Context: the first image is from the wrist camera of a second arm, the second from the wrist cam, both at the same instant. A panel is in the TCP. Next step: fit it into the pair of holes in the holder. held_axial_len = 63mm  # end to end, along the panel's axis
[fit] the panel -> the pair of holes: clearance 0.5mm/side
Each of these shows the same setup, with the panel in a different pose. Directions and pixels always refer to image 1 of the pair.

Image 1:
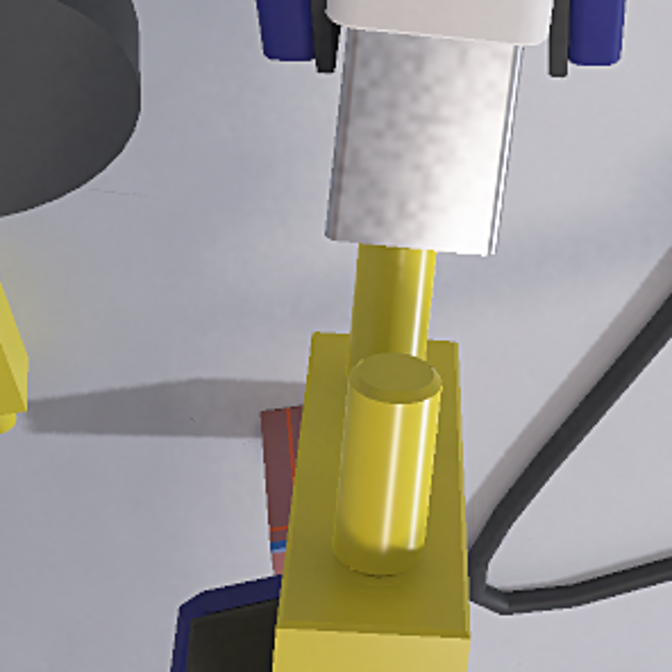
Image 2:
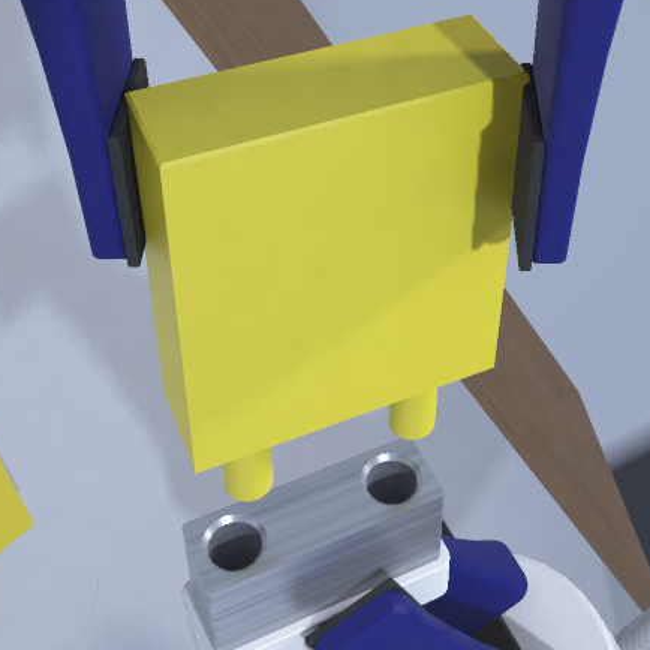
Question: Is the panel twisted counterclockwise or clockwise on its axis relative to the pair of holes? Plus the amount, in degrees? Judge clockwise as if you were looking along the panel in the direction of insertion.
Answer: clockwise, 1°
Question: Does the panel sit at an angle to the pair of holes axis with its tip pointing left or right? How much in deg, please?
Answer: left, 1°
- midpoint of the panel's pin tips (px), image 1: (398, 292)
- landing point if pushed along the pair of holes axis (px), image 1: (414, 158)

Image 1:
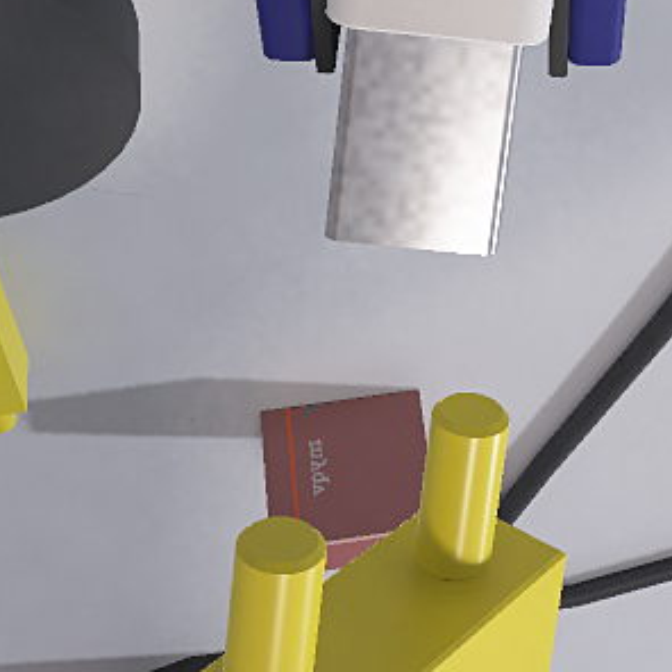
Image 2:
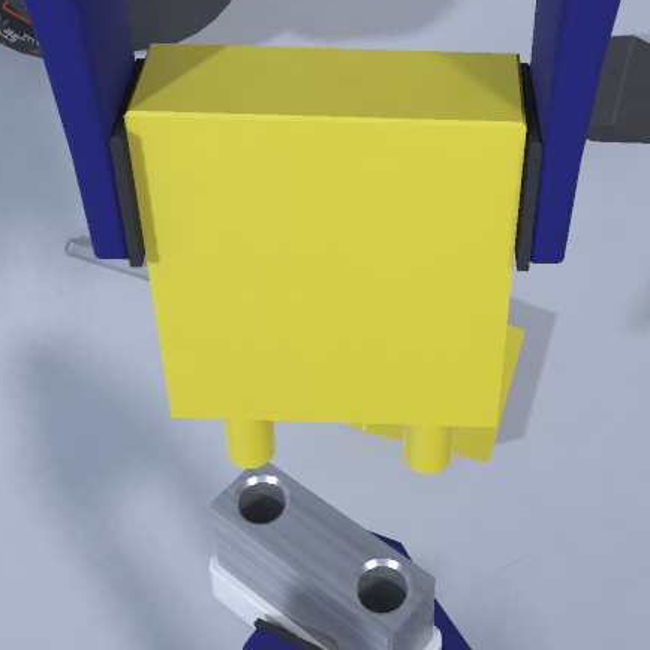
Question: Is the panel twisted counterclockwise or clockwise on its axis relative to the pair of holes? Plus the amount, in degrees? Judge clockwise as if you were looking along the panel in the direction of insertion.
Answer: counterclockwise, 36°
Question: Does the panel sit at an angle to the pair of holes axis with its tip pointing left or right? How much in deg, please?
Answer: 0°
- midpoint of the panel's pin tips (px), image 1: (383, 469)
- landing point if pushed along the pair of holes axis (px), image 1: (419, 168)

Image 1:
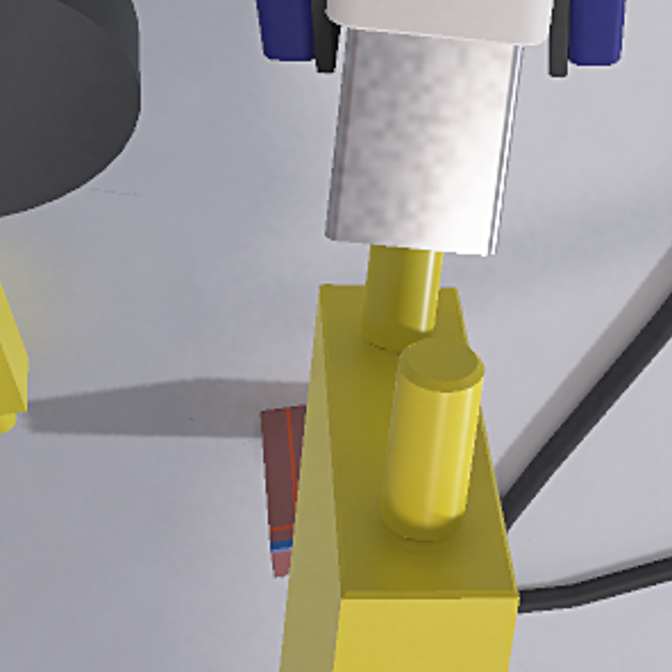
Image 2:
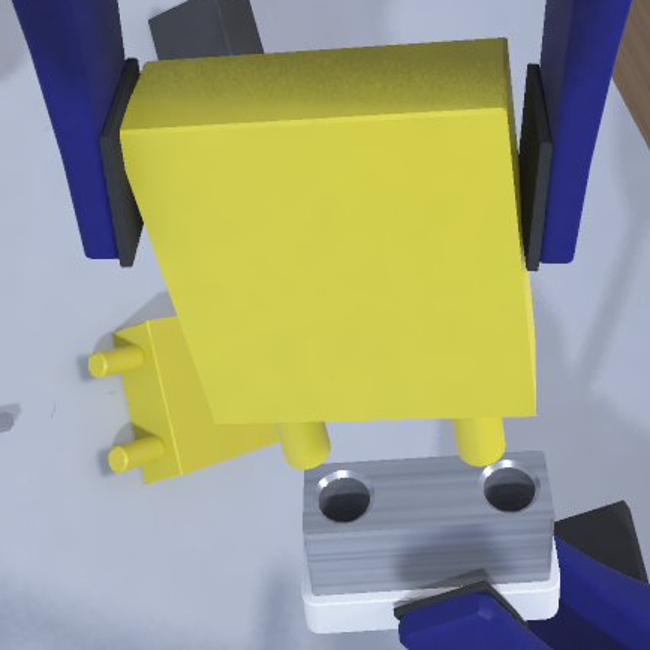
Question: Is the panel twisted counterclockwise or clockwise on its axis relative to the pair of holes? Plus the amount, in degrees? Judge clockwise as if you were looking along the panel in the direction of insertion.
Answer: clockwise, 7°
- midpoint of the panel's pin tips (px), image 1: (426, 269)
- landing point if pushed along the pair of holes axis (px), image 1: (444, 124)

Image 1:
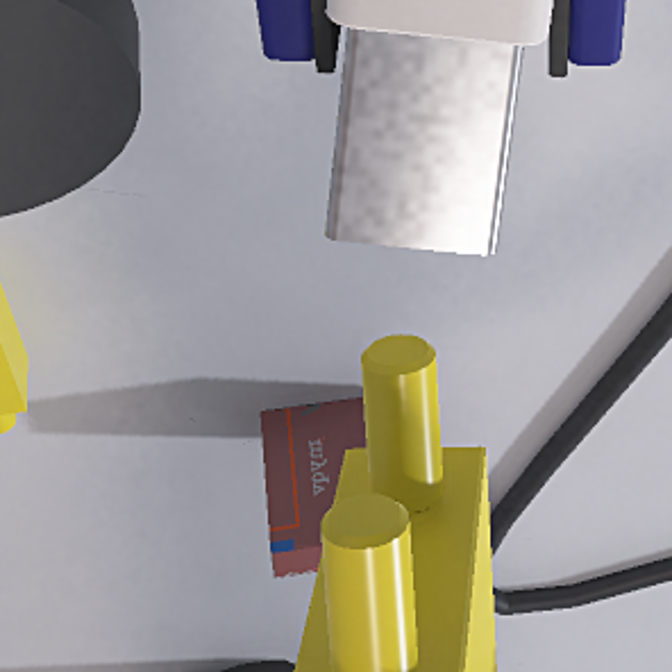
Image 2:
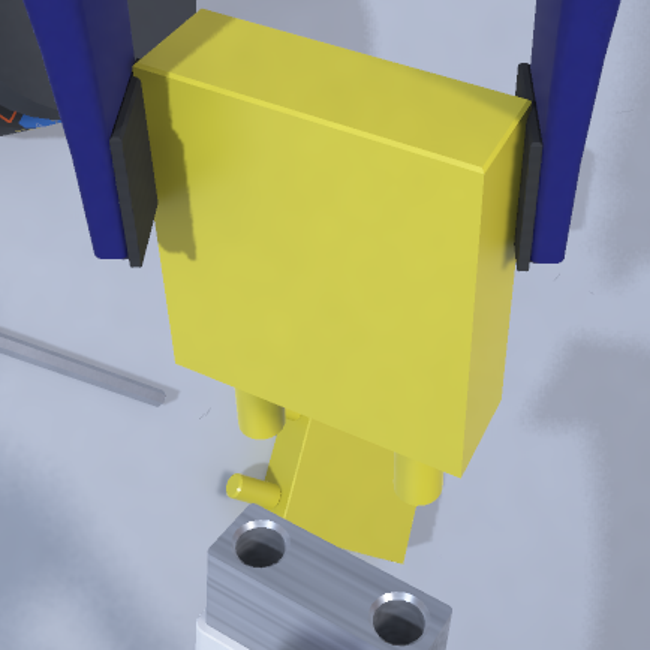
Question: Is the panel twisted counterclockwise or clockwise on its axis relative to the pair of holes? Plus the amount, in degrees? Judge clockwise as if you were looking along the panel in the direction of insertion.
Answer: counterclockwise, 4°
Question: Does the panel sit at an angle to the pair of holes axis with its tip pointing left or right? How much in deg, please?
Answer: left, 9°
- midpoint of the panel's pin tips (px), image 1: (382, 425)
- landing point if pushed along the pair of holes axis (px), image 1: (416, 141)
